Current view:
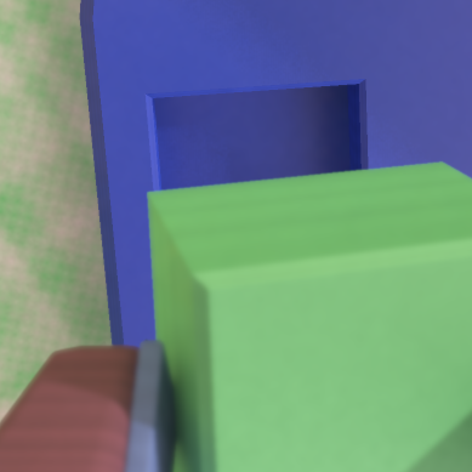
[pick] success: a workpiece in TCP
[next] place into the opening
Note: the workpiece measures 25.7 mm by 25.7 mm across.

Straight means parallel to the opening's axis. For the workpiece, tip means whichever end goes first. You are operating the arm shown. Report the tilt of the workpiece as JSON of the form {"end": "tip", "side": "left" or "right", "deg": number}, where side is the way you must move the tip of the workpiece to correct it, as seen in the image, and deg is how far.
{"end": "tip", "side": "right", "deg": 9.6}

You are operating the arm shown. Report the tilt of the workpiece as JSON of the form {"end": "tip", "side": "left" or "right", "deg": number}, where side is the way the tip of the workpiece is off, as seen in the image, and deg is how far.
{"end": "tip", "side": "left", "deg": 9.6}

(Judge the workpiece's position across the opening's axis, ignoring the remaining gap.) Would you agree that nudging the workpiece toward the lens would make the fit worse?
Yes

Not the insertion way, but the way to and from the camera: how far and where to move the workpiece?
3.3 mm farther from the camera

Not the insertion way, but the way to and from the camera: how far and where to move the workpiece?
3.3 mm farther from the camera
